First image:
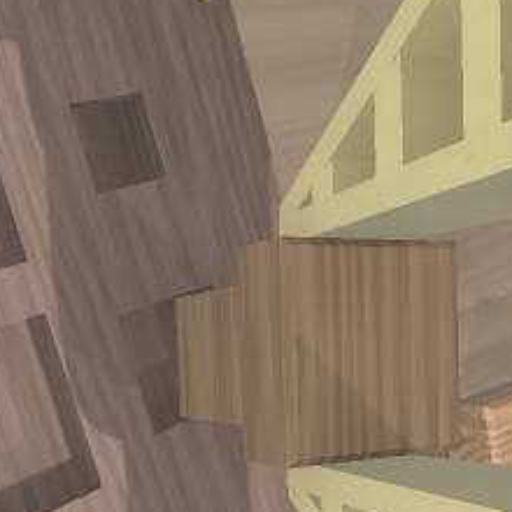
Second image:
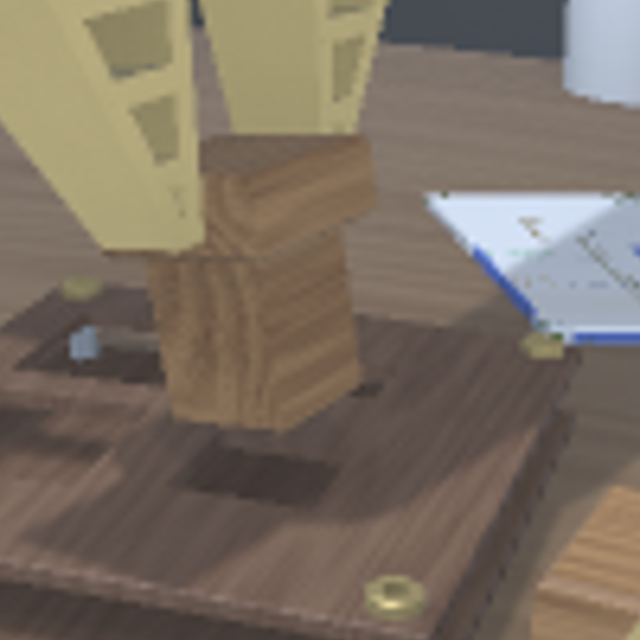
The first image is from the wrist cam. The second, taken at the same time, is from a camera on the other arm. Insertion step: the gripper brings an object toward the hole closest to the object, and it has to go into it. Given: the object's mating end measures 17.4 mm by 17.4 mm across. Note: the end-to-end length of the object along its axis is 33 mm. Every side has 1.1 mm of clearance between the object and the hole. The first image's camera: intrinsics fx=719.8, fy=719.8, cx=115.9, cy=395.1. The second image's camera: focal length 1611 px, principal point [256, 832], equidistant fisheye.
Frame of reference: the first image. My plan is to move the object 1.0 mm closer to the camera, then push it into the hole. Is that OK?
Not yet. Swing the object's back end 2° up in the image and 9° farther from the camera, pivoting on its leading end. Turn it 16° counterclockwise, as seen from its back end. Then make that move, and guide it straight in.
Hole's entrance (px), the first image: [184, 356]
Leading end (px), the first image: [229, 355]
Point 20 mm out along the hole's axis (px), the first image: [269, 346]
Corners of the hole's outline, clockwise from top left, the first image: [117, 316], [212, 283], [244, 393], [155, 434]
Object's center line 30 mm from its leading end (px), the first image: [365, 349]
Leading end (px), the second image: [268, 400]
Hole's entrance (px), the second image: [263, 467]
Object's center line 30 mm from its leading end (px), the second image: [232, 173]
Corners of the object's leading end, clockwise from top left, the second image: [173, 419], [254, 373], [362, 383], [284, 431]
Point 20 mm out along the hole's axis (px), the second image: [265, 324]
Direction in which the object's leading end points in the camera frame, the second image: [0.15, 0.81, 0.56]
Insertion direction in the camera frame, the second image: [-0.01, 0.79, 0.61]
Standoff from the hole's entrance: 10.0 mm
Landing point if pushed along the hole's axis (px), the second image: [267, 471]
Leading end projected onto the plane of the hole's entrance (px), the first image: [189, 360]
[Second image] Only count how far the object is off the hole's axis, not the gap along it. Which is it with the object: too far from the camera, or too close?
Too close to the camera, 1.1 mm.
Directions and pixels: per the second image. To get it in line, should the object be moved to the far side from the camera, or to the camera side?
To the far side from the camera, 1.1 mm.
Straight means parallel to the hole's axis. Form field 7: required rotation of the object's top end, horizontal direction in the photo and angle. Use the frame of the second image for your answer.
Right, 9°
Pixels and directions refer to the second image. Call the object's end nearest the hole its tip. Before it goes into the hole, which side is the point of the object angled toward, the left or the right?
It's angled toward the right.
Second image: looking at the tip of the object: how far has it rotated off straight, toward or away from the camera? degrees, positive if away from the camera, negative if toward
-3°
